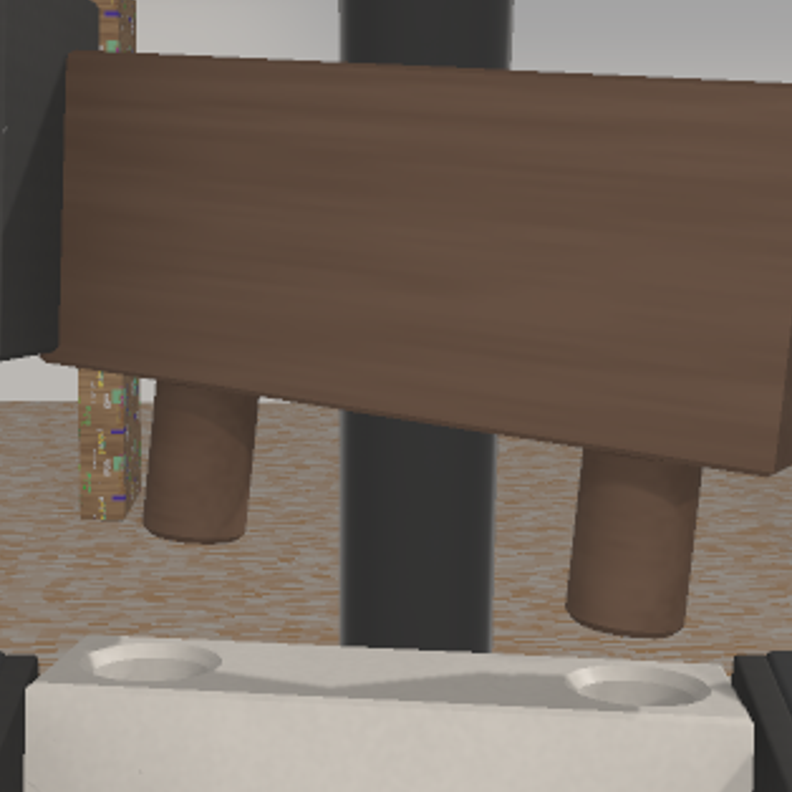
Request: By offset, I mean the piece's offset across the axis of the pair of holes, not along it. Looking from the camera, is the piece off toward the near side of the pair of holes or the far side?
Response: Far side
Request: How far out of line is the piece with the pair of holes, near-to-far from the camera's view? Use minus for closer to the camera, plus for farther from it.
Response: +3.3 mm
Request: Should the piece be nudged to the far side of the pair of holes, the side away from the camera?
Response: No
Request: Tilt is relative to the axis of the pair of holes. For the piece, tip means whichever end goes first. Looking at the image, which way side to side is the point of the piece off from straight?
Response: Left
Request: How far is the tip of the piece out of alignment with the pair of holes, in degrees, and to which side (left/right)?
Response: 4 degrees, left
